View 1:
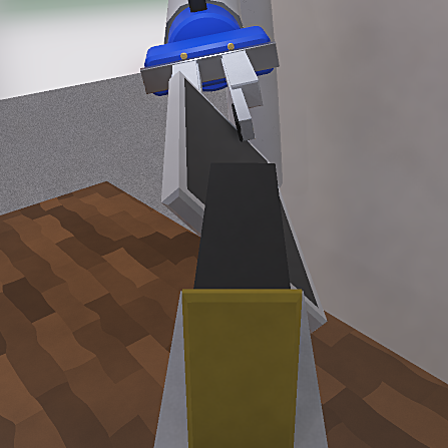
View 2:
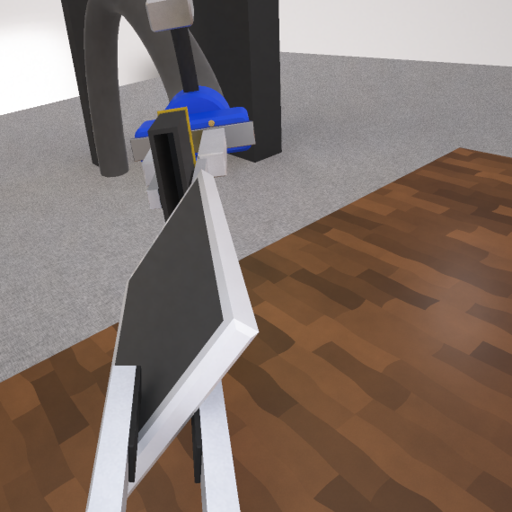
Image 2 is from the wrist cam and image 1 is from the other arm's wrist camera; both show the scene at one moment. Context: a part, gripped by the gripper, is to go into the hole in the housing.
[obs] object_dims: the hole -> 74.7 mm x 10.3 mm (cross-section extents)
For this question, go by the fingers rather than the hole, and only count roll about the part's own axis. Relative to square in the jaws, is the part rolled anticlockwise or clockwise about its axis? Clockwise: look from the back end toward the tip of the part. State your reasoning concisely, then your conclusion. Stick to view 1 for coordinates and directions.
Across its tip, its midline runs from [246, 273] to [255, 265]
Square in the fingers, that would run from [244, 270] to [257, 267]
So it's rolled about 31° clockwise
Final answer: clockwise

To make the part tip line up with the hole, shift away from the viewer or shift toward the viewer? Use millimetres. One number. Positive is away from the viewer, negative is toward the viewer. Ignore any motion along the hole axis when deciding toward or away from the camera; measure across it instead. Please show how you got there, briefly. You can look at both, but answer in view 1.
View 1: tip at [251, 269], hole at [242, 298]
View 2: tip at [168, 230], hole at [175, 201]
Let g be the gap along the axis, d the offset away from view 1's camera, and s the offset to the right in view 1
s ≈ 2.6 mm
In view 1 it looks 8.4 mm out along the axis: 0.64 g - 0.77 d + 0.01 s = 8.4
In view 2 it looks 14.9 mm out along the axis: 0.38 g + 0.85 d + 0.37 s = 14.9
Solving: g = 21.3 mm, d = 6.9 mm
Final answer: -6.9

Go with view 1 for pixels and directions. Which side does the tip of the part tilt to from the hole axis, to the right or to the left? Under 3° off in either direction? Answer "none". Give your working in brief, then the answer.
Tip at [251, 269]
50 mm back along its center line: [235, 190]
If it were straight, that would be at [249, 190]
The difference has a component of 14.2 px to the left
At about 2.51 px/mm, that's 14.2 / 2.51 = 5.7 mm
Its back end leans asin(5.7 / 50) = 7° that way, so its tip points to the right
Final answer: right

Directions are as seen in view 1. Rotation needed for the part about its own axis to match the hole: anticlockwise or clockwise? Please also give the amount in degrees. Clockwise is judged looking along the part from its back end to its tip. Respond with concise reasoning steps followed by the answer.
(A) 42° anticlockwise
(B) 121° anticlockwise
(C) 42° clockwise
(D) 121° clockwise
Across its tip, its midline runs from [246, 273] to [255, 265]
Matched to the hole, that would run from [244, 269] to [257, 268]
So it's rolled about 42° clockwise
Final answer: A
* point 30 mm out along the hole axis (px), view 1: [242, 234]
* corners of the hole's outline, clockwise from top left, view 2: [153, 135], [172, 132], [195, 262], [177, 263]
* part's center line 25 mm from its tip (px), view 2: [167, 252]
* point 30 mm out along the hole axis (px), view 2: [169, 224]
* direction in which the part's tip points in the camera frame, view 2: [0.00, -0.32, 0.95]
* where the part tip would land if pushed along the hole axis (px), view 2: [172, 213]
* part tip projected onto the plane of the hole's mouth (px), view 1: [251, 318]
